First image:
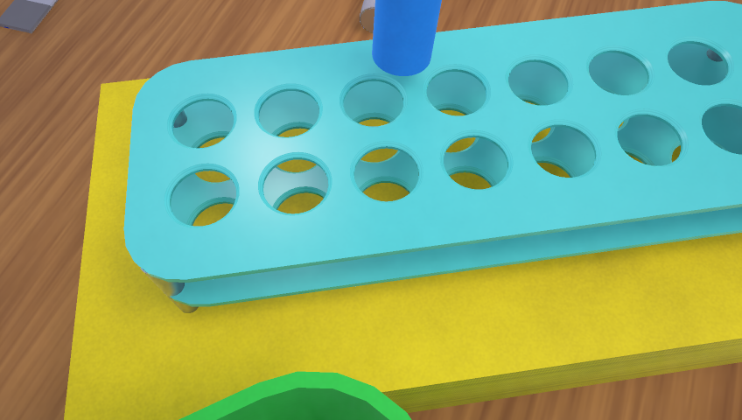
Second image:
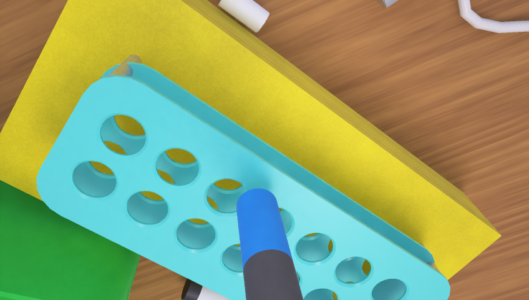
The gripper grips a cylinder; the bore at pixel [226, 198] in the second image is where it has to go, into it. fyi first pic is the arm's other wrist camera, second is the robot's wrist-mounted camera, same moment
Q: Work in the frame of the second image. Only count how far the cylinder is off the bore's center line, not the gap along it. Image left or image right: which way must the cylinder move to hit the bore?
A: Image left
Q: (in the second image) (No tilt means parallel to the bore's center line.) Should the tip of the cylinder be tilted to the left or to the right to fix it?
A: The tip should be tilted to the right.
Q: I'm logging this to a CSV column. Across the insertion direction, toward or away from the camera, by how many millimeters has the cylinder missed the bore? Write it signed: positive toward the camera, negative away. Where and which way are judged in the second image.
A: 1.3
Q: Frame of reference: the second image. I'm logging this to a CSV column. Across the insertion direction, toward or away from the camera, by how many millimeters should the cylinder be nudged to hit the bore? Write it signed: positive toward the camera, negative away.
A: -1.3
